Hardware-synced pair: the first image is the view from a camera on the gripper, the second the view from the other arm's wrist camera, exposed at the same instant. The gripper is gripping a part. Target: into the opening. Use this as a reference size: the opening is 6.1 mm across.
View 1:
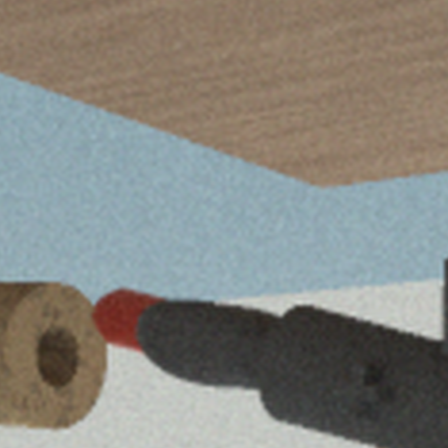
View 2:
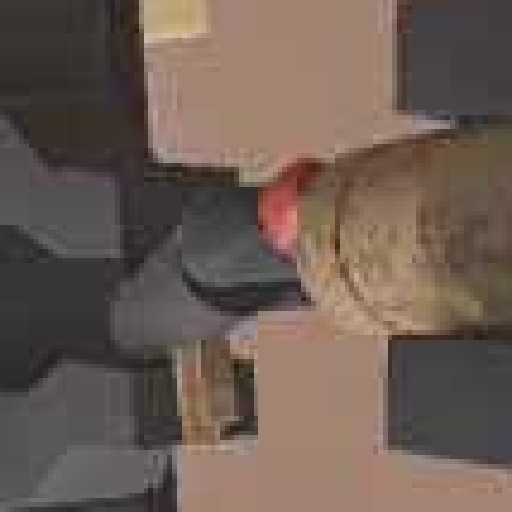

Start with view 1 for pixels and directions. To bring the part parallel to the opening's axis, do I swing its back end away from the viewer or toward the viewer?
away

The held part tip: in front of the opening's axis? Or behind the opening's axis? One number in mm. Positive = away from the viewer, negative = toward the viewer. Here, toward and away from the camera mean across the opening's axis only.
3.5

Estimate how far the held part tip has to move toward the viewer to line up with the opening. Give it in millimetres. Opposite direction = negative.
3.5
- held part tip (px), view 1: (107, 313)
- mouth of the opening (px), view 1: (58, 356)
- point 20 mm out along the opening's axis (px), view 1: (220, 364)
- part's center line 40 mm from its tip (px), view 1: (437, 401)
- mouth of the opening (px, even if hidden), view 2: (381, 241)
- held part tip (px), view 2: (321, 187)
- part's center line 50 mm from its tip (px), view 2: (168, 309)
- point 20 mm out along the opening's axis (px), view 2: (290, 253)
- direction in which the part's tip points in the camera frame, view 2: [0.35, -0.21, -0.91]
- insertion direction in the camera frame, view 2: [0.41, -0.05, -0.91]
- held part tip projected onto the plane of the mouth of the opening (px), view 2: (335, 184)
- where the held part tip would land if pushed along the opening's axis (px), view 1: (83, 312)
